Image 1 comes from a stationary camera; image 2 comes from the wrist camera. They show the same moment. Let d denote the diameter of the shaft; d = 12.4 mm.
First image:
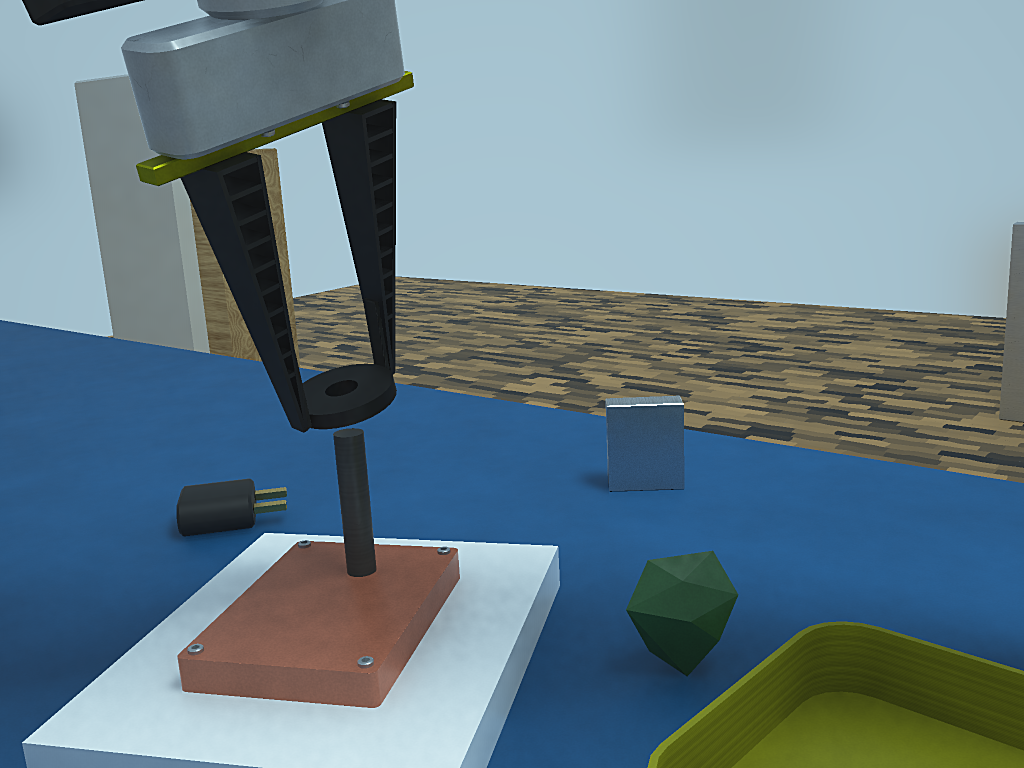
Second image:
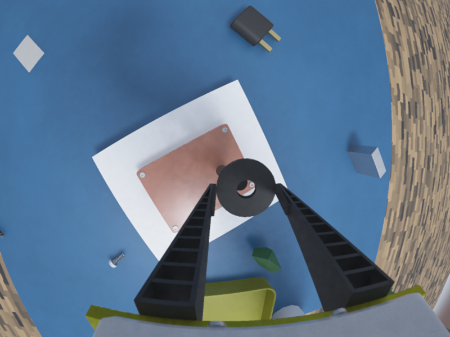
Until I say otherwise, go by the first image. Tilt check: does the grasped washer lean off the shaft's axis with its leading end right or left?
Right

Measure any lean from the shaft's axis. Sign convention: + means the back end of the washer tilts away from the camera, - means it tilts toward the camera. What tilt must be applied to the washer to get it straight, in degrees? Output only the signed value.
+11

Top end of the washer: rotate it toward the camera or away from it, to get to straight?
Away
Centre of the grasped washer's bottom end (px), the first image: [345, 402]
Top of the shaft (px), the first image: [348, 432]
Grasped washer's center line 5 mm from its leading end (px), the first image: [342, 391]
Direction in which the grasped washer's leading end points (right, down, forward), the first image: [0.18, 0.88, 0.45]
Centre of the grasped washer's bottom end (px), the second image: [245, 186]
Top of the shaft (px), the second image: [240, 183]
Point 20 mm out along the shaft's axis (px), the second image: [249, 188]
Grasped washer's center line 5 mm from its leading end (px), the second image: [246, 188]
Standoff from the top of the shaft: 13 mm
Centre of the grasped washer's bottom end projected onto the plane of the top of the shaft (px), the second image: [240, 183]
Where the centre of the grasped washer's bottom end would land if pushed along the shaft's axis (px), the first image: [348, 432]

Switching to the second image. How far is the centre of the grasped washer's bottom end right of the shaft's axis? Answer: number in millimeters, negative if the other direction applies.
0

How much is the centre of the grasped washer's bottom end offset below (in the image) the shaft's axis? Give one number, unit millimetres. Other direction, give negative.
0

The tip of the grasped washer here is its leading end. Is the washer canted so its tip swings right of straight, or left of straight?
Right

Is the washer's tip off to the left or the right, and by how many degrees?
The right, 14°
